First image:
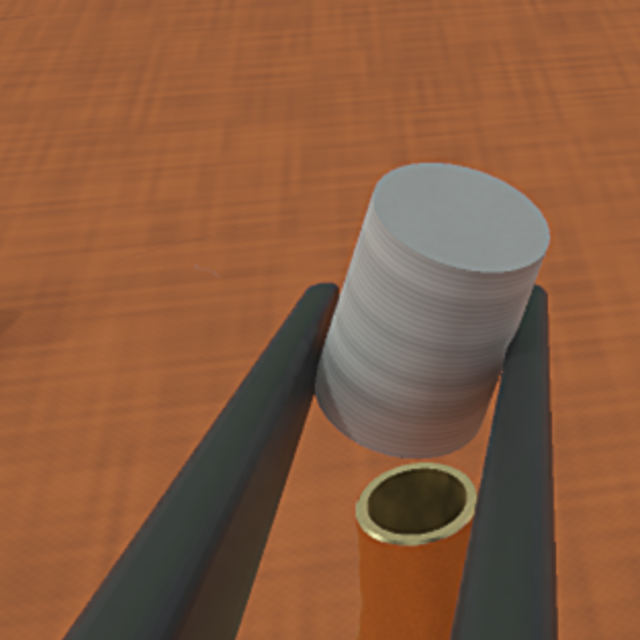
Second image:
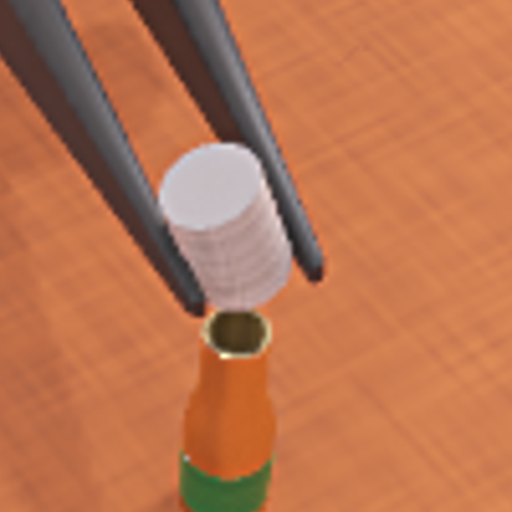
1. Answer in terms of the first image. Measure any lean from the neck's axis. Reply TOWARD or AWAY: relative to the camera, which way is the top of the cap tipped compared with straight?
TOWARD
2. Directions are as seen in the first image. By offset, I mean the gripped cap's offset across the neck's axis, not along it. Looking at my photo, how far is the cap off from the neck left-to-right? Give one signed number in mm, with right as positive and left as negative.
-1.2 mm
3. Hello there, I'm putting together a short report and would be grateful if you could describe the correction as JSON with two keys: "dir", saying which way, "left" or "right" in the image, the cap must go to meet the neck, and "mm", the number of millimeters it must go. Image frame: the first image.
{"dir": "right", "mm": 1.2}
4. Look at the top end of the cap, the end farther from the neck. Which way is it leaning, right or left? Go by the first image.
Right
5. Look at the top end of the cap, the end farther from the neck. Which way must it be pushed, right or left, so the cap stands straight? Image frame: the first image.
Left
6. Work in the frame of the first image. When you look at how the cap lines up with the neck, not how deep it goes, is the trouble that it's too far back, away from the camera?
No
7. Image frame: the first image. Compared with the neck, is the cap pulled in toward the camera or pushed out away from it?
Pulled in
